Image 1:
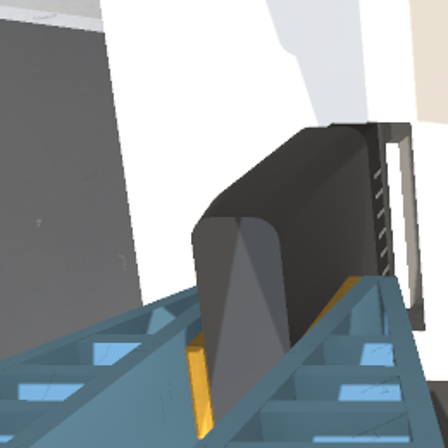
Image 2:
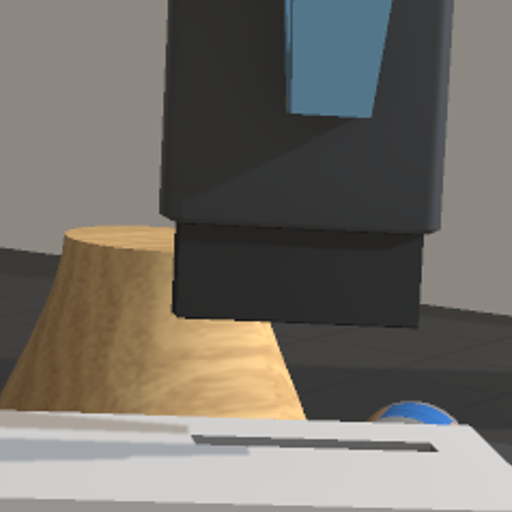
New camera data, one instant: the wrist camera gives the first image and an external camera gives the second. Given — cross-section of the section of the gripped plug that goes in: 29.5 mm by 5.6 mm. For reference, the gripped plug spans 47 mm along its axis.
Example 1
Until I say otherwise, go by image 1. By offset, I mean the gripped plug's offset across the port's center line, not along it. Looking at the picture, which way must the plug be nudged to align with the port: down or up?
Down
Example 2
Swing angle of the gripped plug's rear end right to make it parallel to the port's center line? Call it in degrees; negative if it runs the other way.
-3
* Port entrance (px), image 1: (396, 229)
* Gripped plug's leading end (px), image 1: (364, 237)
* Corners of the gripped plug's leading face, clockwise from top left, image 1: (332, 122), (377, 122), (395, 345), (352, 345)
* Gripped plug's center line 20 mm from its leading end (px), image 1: (324, 287)
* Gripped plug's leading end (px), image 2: (295, 321)
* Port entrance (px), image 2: (314, 443)
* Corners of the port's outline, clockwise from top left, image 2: (190, 435), (430, 442), (439, 452), (195, 444)
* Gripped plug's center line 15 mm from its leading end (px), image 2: (301, 198)
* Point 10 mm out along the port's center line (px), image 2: (319, 363)
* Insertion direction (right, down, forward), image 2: [-0.07, 0.97, 0.22]
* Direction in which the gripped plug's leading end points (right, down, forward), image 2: [-0.06, 0.98, 0.17]
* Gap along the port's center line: 15.1 mm
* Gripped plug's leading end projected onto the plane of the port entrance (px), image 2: (288, 442)
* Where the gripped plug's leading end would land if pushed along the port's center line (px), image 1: (395, 206)
